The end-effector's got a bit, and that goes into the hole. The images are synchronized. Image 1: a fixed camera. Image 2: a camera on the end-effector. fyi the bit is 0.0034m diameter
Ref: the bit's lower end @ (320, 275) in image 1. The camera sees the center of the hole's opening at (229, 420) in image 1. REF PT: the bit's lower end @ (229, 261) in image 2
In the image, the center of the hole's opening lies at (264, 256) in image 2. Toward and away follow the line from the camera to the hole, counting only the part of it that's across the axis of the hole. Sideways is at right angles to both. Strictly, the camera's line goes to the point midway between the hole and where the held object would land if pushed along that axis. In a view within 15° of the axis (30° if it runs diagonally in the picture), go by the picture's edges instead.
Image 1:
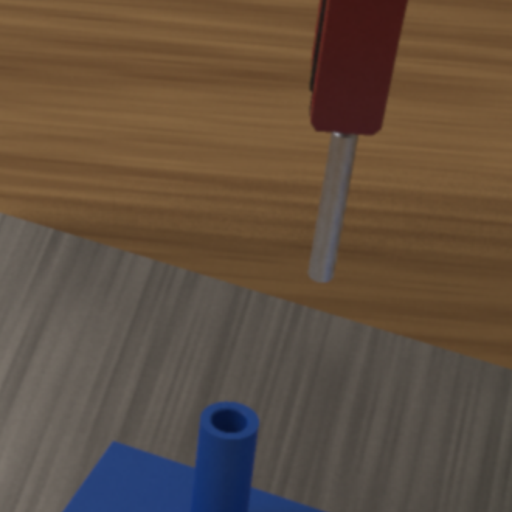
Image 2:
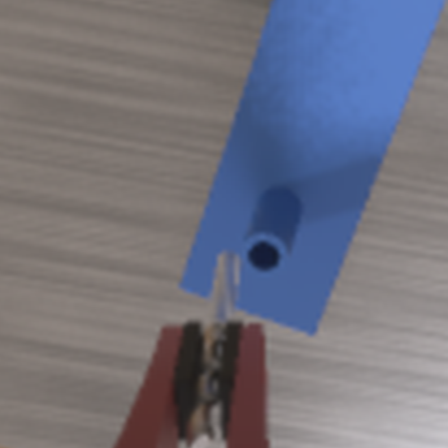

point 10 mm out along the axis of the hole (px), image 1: (236, 364)
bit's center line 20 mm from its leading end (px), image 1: (340, 157)
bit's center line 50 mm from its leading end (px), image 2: (203, 423)
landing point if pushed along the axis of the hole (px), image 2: (251, 200)
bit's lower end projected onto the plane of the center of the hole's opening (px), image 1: (300, 418)
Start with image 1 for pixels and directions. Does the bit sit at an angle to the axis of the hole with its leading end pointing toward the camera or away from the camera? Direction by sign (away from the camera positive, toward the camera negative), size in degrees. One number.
5
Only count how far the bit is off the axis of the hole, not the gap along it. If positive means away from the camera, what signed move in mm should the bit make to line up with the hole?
-2 mm
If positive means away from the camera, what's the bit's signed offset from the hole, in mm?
+2 mm
